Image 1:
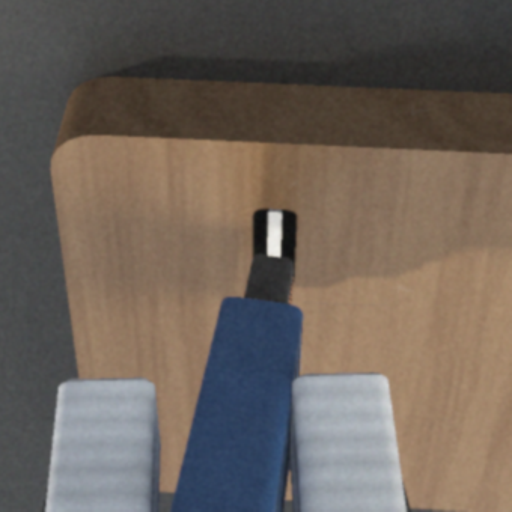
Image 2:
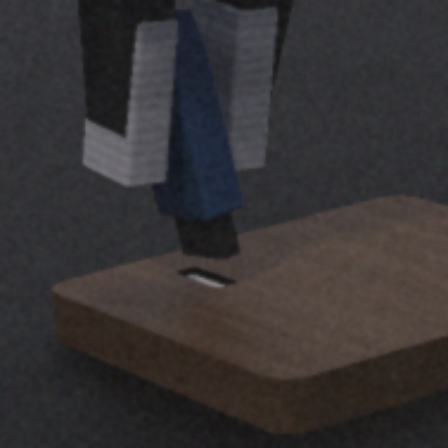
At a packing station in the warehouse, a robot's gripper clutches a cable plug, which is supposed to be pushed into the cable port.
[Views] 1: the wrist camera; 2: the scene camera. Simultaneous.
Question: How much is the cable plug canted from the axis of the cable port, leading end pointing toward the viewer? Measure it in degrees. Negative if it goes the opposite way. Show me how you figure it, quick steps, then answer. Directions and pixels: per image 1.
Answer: Leading end at (271, 297)
20 mm back along its center line: (241, 459)
If it were straight, that would be at (264, 480)
The difference has a component of 16.6 px toward the viewer
At about 6.01 px/mm, that's 16.6 / 6.01 = 2.8 mm
Its tail end leans asin(2.8 / 20) = 8° that way, so its leading end points away from the viewer
So: -8
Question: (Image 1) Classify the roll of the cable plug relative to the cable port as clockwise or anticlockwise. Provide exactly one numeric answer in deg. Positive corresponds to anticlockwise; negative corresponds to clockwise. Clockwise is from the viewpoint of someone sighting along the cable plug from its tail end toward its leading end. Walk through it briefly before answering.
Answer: Across its leading end, its midline runs from (251, 295) to (292, 300)
Matched to the cable port, that would run from (251, 295) to (292, 300)
So it's rolled about 0°
So: 0
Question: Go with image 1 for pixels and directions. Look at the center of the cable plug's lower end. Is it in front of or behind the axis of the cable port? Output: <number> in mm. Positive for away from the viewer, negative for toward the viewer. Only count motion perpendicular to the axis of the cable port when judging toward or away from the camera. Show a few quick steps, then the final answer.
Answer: Image 1: leading end at (271, 297), cable port at (274, 248)
Image 2: leading end at (211, 253), cable port at (206, 277)
Let g be the gap along the axis, d the offset away from image 1's camera, and s the offset to the right in image 1
s ≈ -0.1 mm
In image 1 it looks 5.1 mm out along the axis: 0.77 g + 0.64 d = 5.1
In image 2 it looks 4.0 mm out along the axis: 0.95 g - 0.25 d + 0.18 s = 4.0
Solving: g = 4.8 mm, d = 2.2 mm
So: +2.2
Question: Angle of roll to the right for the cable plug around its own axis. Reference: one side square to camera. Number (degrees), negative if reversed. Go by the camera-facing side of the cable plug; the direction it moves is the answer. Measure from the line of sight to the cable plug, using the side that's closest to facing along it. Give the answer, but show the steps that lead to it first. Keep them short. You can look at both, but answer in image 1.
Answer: Across its leading end, its midline runs from (251, 295) to (292, 300)
Square to the camera, that would run from (251, 293) to (291, 302)
So it's rolled about 6° to the left
So: -6
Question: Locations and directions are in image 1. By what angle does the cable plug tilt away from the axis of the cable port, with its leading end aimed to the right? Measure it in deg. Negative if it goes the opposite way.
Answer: +6
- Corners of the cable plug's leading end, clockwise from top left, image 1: (252, 251), (294, 256), (289, 342), (249, 337)
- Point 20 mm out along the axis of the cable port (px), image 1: (267, 418)
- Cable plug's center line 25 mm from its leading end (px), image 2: (178, 116)
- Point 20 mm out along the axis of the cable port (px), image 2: (199, 167)
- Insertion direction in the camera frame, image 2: [0.10, 0.97, 0.22]
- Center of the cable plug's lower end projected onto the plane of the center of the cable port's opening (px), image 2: (213, 280)
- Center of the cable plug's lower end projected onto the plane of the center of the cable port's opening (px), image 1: (272, 262)
